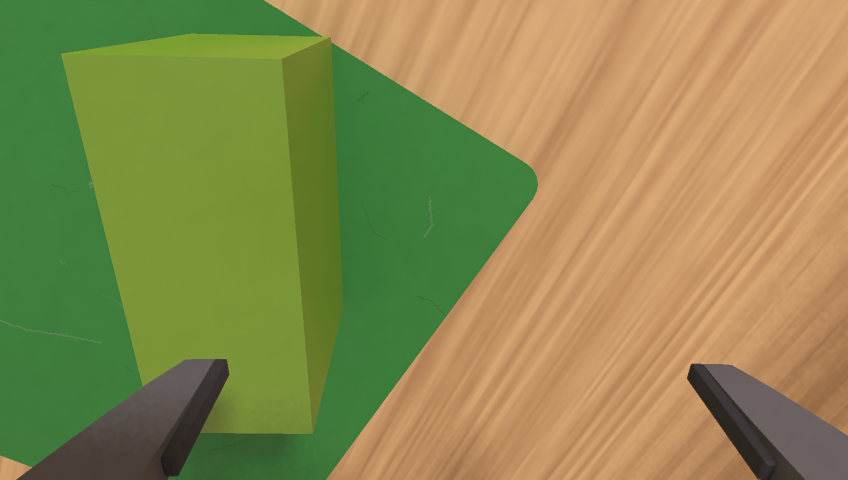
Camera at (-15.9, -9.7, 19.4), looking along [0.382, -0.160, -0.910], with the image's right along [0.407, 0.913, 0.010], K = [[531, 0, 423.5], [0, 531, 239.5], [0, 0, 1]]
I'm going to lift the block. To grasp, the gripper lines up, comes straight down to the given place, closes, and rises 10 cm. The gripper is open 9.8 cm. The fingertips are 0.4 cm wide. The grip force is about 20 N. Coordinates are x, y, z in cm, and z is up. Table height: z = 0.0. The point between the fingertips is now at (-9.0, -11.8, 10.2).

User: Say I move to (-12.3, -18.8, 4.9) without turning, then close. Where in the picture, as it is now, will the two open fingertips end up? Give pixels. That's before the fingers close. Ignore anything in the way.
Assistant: (24, 250) and (351, 254)

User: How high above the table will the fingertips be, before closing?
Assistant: 4.9 cm

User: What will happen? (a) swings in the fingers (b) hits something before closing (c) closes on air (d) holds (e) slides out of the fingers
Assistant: d

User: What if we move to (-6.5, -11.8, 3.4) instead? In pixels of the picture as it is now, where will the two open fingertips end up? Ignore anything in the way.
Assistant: (331, 293) and (612, 297)

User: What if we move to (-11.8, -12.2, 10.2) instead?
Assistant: (132, 266) and (636, 272)

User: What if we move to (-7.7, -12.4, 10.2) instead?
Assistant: (237, 416) and (673, 420)

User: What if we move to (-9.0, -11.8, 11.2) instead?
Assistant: (213, 395) and (709, 400)

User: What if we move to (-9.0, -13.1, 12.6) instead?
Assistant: (123, 474) and (678, 477)

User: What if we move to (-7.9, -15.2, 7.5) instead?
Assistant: (179, 373) and (531, 376)

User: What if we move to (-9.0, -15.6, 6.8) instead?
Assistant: (152, 335) and (499, 338)
